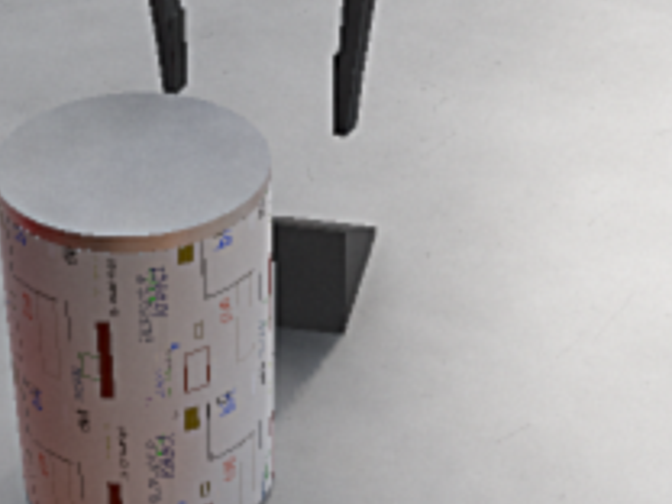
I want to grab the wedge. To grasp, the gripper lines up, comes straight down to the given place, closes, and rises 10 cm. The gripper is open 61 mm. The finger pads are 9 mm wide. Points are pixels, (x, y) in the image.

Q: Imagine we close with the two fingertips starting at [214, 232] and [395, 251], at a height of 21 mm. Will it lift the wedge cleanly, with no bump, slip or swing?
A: Yes.
